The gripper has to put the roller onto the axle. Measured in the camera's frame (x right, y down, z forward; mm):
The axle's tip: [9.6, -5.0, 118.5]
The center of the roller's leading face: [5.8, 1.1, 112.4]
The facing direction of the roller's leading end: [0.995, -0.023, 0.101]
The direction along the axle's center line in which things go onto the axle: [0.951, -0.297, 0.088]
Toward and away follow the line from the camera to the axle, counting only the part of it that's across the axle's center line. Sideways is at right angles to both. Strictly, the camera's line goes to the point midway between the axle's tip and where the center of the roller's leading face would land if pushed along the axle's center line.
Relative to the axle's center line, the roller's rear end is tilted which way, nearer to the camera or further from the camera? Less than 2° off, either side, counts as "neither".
neither
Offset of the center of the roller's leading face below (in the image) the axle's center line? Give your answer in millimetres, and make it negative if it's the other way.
4.7
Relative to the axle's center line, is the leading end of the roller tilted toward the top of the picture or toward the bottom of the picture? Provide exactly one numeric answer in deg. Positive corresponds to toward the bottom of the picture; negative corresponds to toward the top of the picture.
16
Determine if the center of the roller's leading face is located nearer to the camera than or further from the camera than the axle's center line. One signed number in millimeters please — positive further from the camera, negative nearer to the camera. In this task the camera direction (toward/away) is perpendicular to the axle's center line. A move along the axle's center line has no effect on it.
-5.6
